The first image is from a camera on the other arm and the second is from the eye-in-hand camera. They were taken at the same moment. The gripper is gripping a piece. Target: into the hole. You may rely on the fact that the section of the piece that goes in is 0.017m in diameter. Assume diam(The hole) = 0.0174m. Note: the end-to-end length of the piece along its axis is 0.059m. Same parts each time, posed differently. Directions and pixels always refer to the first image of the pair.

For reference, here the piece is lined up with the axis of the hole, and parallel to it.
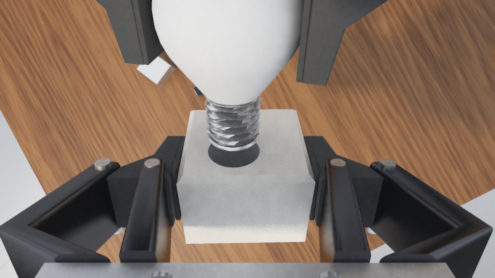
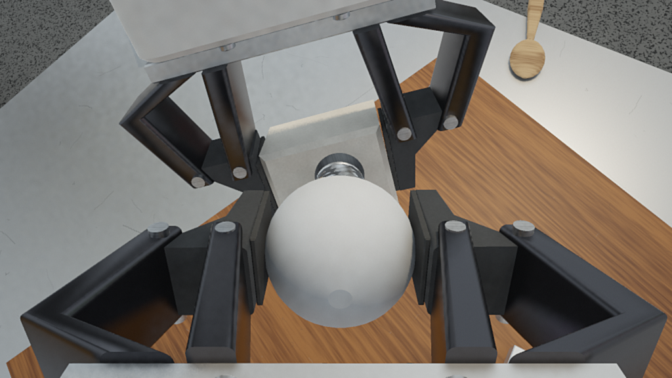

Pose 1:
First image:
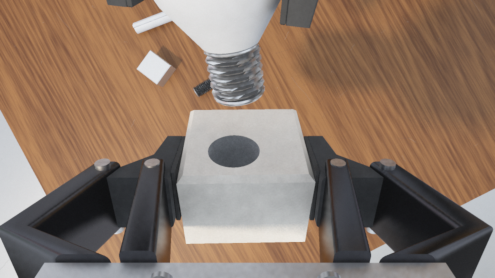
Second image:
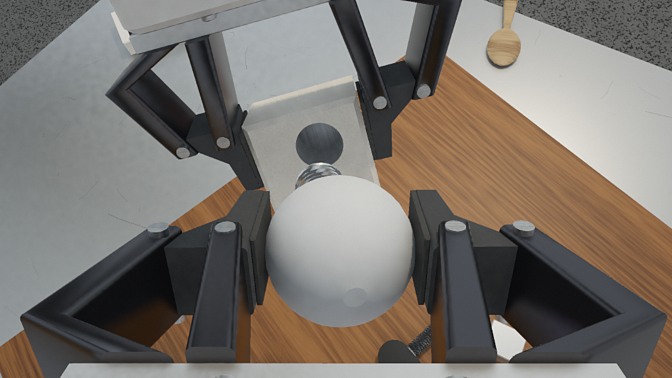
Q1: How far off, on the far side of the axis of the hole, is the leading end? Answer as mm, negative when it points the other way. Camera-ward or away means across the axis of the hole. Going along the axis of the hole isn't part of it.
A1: 7

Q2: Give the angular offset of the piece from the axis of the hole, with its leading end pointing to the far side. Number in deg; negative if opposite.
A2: -2

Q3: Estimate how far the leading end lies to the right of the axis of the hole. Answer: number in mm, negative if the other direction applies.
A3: 2

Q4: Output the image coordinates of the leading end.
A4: (239, 94)

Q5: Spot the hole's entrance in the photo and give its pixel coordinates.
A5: (233, 150)

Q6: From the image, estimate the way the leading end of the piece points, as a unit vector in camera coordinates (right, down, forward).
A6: [0.13, 0.81, 0.58]

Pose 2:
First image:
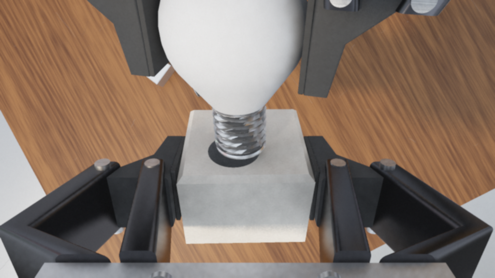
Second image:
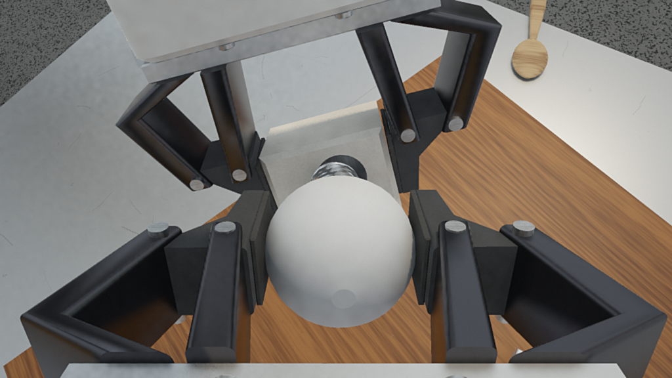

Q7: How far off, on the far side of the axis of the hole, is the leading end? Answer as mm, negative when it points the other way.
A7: 0

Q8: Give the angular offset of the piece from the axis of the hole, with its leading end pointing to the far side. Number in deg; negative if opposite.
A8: -1

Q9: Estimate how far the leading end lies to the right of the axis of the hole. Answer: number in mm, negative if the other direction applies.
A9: 2

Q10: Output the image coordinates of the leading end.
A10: (241, 144)

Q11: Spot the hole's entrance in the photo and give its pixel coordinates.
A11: (233, 150)

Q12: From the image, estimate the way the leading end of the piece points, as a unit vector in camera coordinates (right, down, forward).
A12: [0.04, 0.80, 0.60]

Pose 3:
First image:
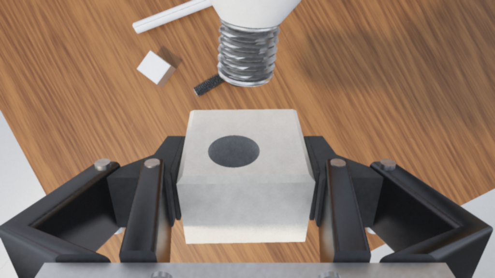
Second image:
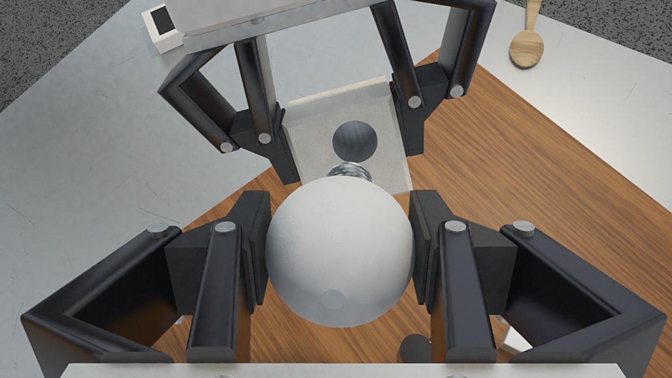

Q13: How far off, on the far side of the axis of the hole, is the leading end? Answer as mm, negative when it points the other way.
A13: 4

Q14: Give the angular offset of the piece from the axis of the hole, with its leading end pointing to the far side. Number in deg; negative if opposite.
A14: 1

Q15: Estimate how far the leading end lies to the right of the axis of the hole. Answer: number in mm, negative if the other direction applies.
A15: 4

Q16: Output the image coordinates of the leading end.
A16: (245, 73)

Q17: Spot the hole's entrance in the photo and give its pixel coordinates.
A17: (233, 150)

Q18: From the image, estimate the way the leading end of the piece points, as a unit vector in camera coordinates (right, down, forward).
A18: [-0.08, 0.78, 0.62]

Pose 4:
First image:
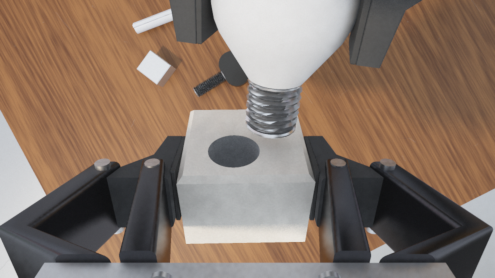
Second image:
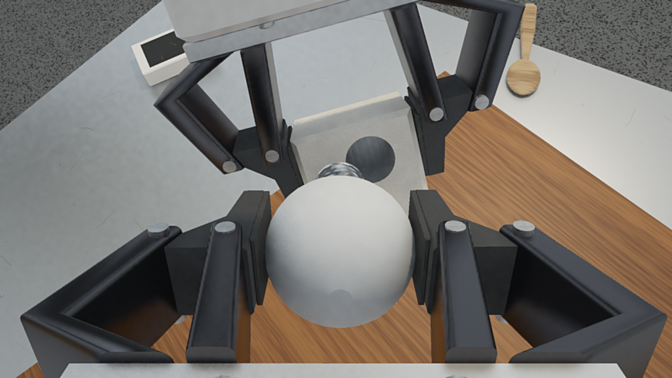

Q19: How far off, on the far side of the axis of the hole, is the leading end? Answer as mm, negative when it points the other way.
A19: 3

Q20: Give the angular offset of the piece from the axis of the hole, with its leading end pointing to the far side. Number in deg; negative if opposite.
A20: -4

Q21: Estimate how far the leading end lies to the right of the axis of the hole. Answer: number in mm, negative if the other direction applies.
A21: 12

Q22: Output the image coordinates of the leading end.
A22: (270, 126)

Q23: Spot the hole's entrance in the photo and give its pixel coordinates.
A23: (233, 150)

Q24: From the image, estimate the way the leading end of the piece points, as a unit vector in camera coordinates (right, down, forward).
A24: [-0.06, 0.84, 0.55]

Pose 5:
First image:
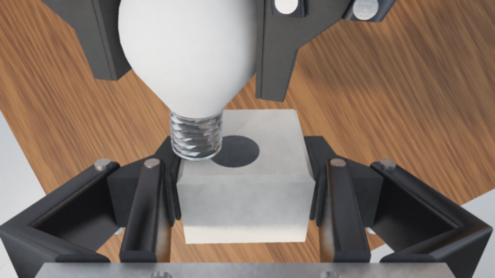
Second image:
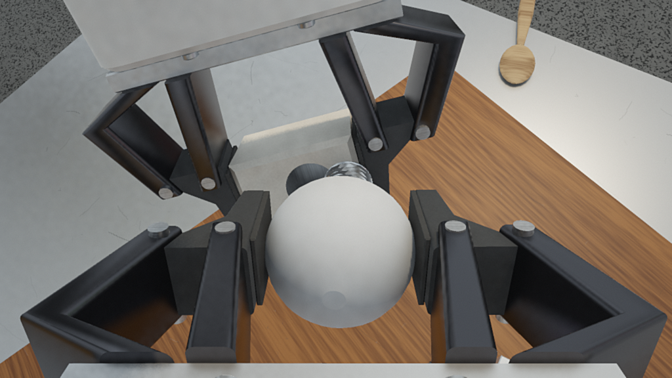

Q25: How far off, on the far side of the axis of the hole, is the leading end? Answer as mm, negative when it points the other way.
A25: 2

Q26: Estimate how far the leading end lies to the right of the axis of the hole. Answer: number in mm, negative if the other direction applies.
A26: -12

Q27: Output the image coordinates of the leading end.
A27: (196, 146)

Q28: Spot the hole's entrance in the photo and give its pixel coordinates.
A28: (233, 150)

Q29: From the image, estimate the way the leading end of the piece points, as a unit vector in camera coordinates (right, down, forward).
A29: [-0.08, 0.79, 0.60]
